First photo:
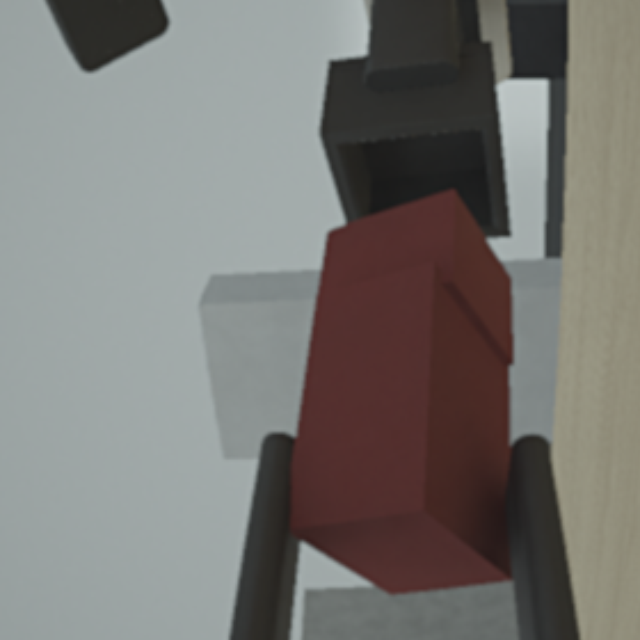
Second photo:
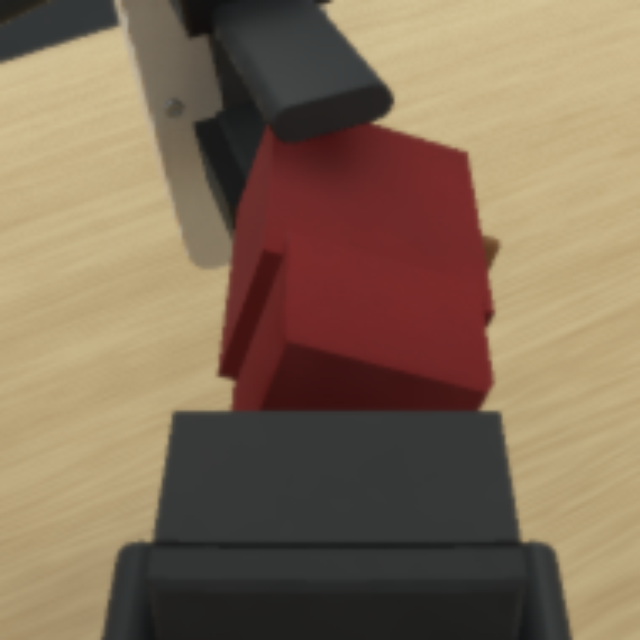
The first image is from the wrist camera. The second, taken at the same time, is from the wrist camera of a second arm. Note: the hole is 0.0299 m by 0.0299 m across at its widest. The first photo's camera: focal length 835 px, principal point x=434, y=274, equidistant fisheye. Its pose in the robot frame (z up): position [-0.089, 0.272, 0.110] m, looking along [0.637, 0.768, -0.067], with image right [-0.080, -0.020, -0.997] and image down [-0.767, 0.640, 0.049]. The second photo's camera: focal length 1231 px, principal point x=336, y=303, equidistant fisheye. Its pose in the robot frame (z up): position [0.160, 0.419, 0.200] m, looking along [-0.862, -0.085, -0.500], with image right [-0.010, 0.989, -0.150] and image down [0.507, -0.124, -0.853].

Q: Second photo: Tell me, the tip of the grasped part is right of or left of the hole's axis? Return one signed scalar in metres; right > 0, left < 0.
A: 0.0024

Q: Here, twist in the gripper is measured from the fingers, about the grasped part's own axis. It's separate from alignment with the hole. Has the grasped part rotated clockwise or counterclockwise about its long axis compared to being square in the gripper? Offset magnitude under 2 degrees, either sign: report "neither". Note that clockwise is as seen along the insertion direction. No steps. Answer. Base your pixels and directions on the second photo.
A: counterclockwise

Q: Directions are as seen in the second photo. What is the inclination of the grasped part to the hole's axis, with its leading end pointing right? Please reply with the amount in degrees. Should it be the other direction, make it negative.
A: -0.1

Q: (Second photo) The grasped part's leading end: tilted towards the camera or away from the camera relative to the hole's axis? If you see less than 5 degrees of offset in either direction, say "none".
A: none

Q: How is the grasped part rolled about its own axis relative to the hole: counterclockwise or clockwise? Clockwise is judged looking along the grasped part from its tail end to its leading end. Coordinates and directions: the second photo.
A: counterclockwise

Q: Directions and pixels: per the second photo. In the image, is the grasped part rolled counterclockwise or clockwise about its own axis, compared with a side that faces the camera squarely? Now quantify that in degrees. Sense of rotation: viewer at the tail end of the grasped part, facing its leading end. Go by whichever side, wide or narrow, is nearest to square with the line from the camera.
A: counterclockwise, 19.7 degrees
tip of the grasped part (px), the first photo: x=421, y=250
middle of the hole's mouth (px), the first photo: x=421, y=189
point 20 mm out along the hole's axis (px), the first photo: x=421, y=257
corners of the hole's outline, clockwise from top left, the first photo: x=341, y=146, x=482, y=131, x=493, y=228, x=367, y=240
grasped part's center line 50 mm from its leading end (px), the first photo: x=409, y=465
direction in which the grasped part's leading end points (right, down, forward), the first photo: [0.03, -0.77, 0.63]
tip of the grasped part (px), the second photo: x=354, y=441
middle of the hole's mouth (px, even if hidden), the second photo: x=336, y=526
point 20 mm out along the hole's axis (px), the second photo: x=336, y=424
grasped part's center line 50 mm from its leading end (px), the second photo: x=351, y=235
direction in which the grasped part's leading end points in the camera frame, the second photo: [0.00, 0.60, -0.80]
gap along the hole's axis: 0.0160 m
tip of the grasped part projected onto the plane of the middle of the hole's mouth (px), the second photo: x=356, y=524
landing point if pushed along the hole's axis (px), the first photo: x=421, y=197
